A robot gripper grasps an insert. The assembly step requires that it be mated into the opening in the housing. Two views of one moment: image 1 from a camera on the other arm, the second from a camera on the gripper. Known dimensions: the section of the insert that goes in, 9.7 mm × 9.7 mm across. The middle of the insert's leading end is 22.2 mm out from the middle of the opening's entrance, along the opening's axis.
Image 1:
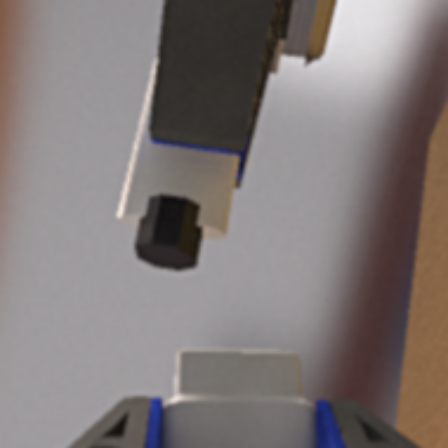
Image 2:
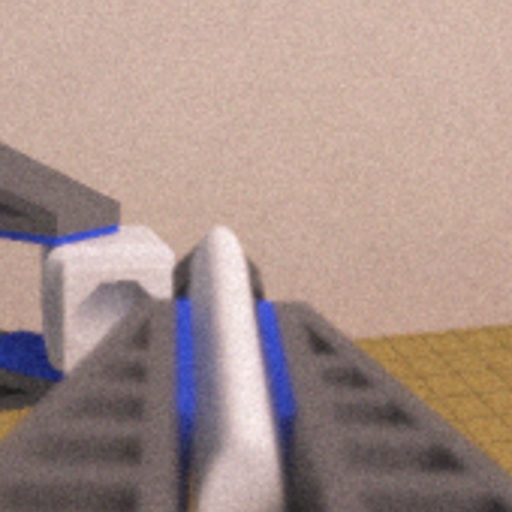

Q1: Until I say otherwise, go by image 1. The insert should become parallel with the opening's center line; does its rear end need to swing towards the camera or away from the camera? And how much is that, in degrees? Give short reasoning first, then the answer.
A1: Tip at (165, 258)
10 mm back along its center line: (177, 199)
If it were straight, that would be at (167, 204)
The difference has a component of 7.0 px towards the camera
At about 3.8 px/mm, that's 7.0 / 3.8 = 1.8 mm
Its rear end leans asin(1.8 / 10) = 10° that way, so its tip points away from the camera
Answer: 10° away
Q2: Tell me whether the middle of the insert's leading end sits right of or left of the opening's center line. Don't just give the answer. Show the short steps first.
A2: Tip at (165, 258), opening at (235, 373)
Gap along the axis ≈ 22.2 mm
Pushed straight in, it lands at (161, 393)
Its miss has a component of 73.4 px left
Scale that way ≈ 7.33 px/mm
Offset = 73.4 / 7.33 = 10.0 mm
Answer: left
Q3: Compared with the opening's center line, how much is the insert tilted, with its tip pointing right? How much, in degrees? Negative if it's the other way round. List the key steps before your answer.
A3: Tip at (165, 258)
10 mm back along its center line: (177, 199)
If it were straight, that would be at (167, 204)
The difference has a component of 10.7 px right
At about 6.37 px/mm, that's 10.7 / 6.37 = 1.7 mm
Its rear end leans asin(1.7 / 10) = 10° that way, so its tip points left
Answer: -10
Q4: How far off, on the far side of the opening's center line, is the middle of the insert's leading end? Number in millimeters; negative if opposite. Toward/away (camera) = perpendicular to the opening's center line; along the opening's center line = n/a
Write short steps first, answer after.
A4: Image 1: tip at (165, 258), opening at (235, 373)
Image 2: tip at (214, 283), opening at (118, 321)
Let g be the gap along the axis, d the offset away from image 1's camera, and s the offset to the right in image 1
s ≈ -10.0 mm
In image 1 it looks 17.6 mm out along the axis: 0.92 g - 0.39 d - 0.02 s = 17.6
In image 2 it looks 11.5 mm across the axis (right is positive): 0.89 d - 0.45 s = 11.5
Solving: g = 22.2 mm, d = 7.9 mm
Answer: 7.9
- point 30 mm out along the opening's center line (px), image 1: (233, 185)
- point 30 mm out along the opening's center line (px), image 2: (156, 394)
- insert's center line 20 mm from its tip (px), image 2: (222, 365)
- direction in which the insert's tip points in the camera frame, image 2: [0.00, -0.36, 0.93]
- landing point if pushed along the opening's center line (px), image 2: (177, 246)
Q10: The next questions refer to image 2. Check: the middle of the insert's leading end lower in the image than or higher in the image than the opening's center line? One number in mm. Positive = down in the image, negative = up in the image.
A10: -9.9
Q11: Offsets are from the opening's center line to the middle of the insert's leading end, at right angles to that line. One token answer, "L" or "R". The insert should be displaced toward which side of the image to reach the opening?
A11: L
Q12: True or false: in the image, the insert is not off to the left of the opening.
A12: True
